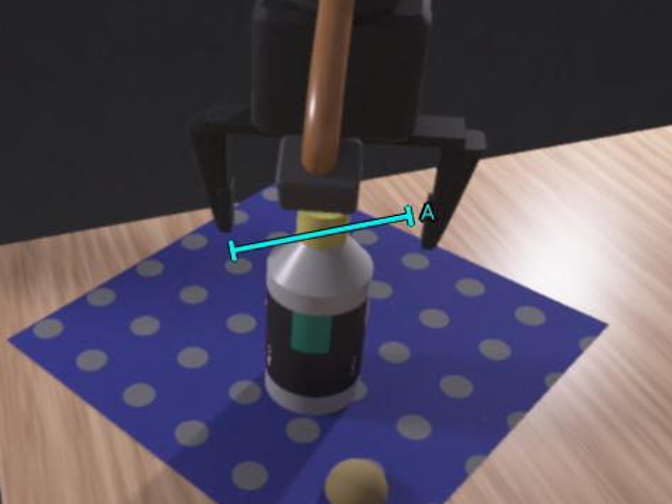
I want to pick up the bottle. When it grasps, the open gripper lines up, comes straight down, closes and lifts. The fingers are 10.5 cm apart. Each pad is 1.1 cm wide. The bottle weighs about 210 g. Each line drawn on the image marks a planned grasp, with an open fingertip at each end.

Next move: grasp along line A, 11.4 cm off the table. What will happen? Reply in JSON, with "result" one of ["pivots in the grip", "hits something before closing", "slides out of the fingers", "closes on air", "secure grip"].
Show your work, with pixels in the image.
Open fingertips: (232, 250) and (409, 215)
Way in: clear.
The fingers overlap it by 1.8 cm from their tips.
Width at the pads: 2.7 cm
Once gripped, the pads press on it head-on.
Weight: about 210 g
Center of mass: (316, 315), 0.1 cm horizontally from the middle of where it's gripped
The pads can hold that.
Answer: {"result": "secure grip"}
